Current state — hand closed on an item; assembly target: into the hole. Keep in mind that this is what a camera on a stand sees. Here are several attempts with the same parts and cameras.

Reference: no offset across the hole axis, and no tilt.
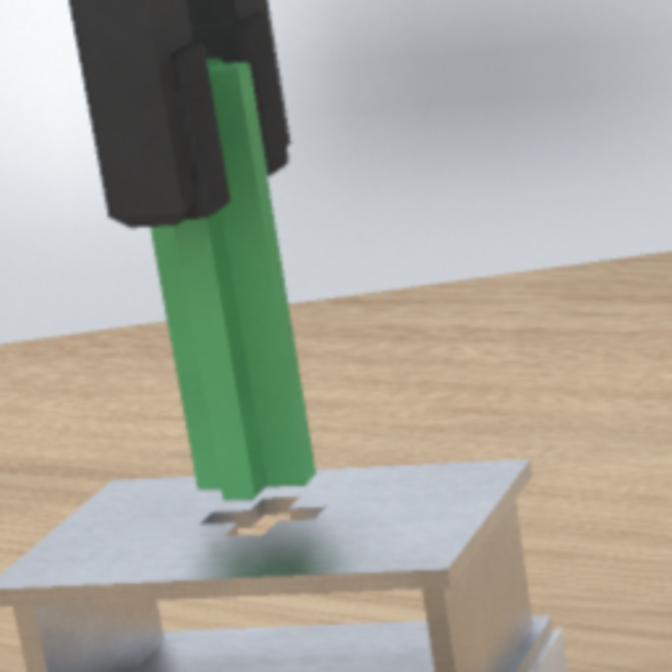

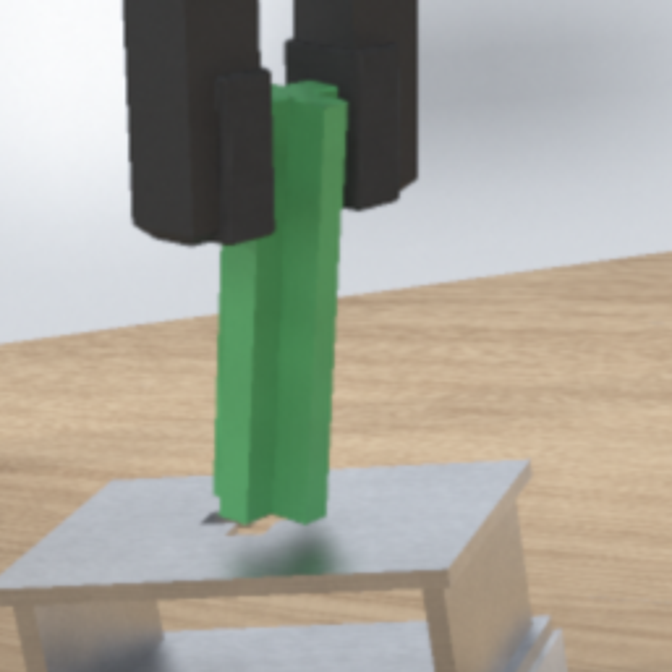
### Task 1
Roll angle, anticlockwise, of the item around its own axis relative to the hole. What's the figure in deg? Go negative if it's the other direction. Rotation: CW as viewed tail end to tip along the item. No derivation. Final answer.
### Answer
-20.5
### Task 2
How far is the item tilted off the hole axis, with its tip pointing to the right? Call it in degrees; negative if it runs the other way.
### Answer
-11.2
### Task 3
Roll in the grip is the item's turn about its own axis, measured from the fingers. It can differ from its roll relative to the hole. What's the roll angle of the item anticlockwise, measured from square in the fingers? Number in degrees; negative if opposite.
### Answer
2.1
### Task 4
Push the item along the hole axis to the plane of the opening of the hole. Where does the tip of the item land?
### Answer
[273, 530]
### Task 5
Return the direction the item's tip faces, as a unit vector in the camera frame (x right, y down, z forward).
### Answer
[-0.11, 0.90, 0.42]

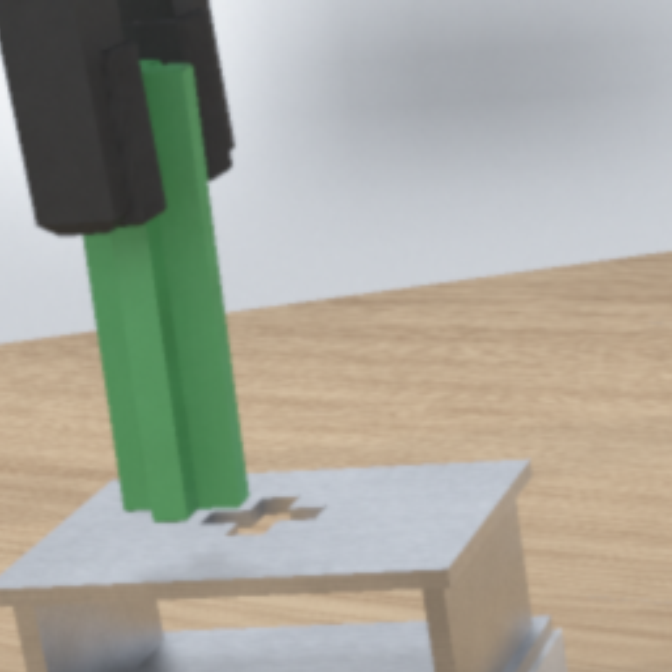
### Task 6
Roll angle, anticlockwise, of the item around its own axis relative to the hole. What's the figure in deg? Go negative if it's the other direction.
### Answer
3.8
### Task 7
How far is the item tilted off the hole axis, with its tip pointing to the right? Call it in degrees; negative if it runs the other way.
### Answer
-2.2
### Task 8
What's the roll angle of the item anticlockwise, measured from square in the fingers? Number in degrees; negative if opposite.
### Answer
3.8
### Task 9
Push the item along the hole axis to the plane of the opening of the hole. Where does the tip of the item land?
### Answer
[197, 561]
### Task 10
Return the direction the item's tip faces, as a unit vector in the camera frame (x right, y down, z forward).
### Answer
[0.06, 0.93, 0.37]

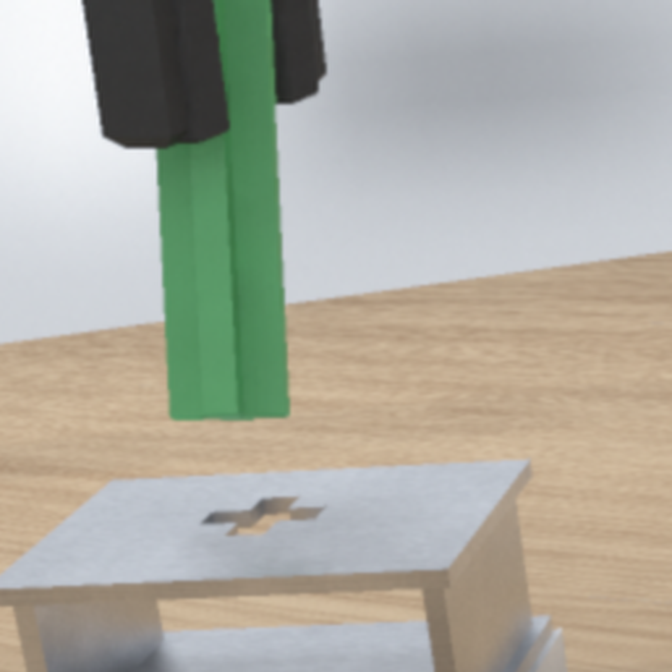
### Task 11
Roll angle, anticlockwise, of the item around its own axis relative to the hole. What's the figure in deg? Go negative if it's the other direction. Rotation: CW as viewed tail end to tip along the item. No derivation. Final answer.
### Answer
10.7
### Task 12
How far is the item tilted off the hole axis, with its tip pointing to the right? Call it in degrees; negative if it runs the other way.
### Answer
-7.0
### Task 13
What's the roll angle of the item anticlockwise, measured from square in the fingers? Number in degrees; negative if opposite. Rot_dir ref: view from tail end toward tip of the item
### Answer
19.6
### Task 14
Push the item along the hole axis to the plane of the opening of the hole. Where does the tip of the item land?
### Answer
[247, 516]
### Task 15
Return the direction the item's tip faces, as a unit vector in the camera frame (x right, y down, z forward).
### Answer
[0.03, 1.00, 0.09]

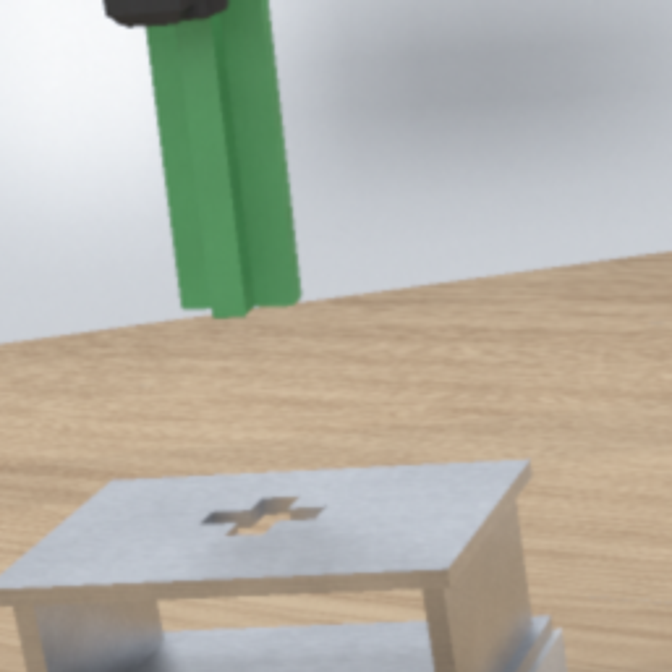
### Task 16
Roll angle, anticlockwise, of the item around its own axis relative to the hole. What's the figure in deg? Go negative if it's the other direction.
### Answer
5.7
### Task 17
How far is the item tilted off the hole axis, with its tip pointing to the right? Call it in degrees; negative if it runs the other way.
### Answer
-2.7
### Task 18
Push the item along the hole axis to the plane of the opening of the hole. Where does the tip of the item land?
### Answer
[276, 502]
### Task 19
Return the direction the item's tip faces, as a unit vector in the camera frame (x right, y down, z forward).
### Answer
[0.04, 0.92, 0.40]
